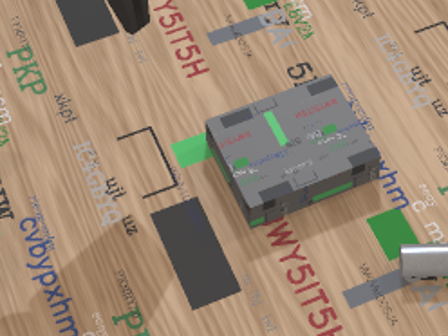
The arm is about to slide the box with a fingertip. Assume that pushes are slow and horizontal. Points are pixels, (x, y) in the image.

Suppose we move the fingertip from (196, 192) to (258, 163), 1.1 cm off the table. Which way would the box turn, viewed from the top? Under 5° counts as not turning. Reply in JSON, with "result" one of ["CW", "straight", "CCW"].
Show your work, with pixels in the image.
In the image, it goes mostly right.
The center of mass is at (291, 149).
The push's line passes through the center of mass.
Pushing right, through the center of mass, slides it with almost no turn.
Answer: {"result": "straight"}
